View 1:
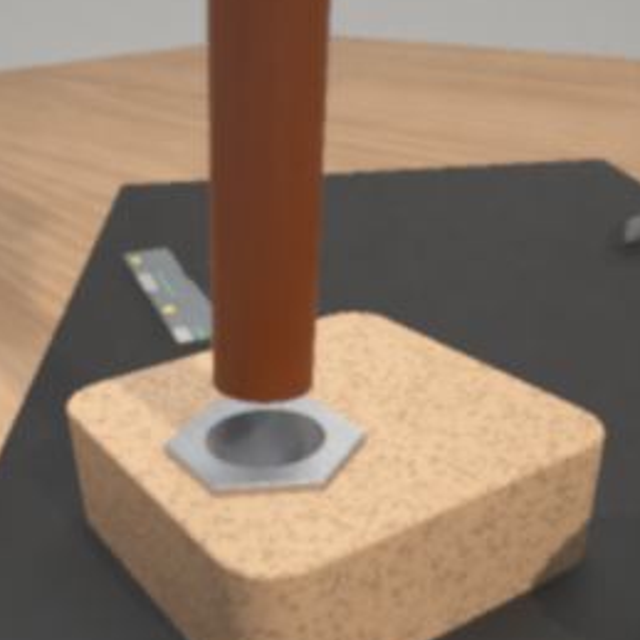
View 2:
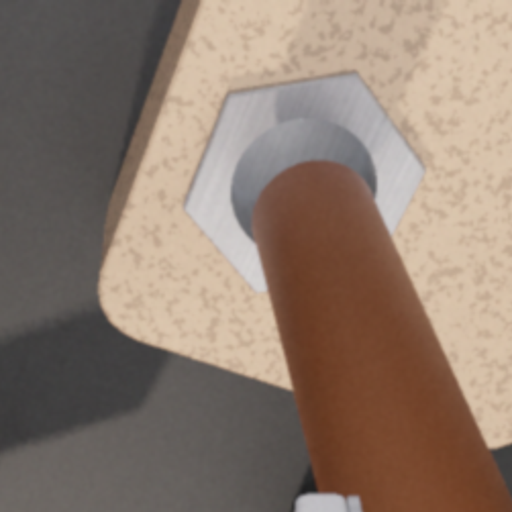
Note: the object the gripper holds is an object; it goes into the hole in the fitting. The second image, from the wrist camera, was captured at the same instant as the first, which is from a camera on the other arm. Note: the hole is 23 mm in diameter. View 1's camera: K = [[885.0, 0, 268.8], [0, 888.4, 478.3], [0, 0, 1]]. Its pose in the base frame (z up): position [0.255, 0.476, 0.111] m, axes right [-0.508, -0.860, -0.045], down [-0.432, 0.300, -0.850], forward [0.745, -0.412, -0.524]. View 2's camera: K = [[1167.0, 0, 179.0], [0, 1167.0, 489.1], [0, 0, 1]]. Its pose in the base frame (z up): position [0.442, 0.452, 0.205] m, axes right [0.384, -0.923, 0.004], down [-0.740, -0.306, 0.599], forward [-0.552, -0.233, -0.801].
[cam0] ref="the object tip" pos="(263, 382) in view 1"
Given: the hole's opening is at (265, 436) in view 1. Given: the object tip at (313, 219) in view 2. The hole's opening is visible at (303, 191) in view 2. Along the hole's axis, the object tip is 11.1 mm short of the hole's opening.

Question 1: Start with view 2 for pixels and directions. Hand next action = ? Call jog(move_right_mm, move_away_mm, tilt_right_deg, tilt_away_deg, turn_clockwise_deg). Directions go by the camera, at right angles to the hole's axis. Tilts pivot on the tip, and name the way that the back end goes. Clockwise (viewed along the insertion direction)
jog(-0.5, 0.0, -3, -3, 0)
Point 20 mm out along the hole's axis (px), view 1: (259, 337)
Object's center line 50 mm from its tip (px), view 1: (267, 83)
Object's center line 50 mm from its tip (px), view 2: (380, 410)
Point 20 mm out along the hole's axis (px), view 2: (316, 246)
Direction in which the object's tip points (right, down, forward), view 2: [-0.07, -0.62, 0.78]
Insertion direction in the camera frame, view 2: [0.00, -0.60, 0.80]
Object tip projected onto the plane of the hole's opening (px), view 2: (306, 190)
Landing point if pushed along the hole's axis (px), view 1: (265, 435)
